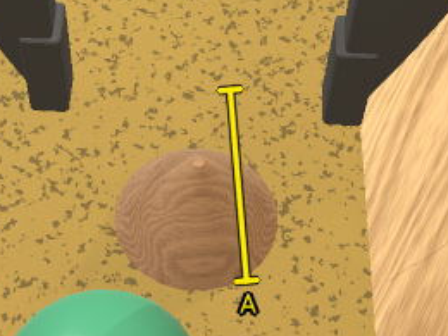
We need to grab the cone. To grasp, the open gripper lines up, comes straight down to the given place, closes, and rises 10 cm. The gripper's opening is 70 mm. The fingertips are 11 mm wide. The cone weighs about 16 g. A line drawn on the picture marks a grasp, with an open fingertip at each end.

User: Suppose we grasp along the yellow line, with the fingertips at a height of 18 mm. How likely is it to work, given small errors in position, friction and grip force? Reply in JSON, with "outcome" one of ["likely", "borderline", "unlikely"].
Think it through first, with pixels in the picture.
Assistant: Open fingertips: [230, 89] and [246, 280]
Way in: clear.
The fingers overlap it by 7 mm from their tips.
They meet a corner or a slope.
That's too steep for friction to hold.
Answer: {"outcome": "unlikely"}
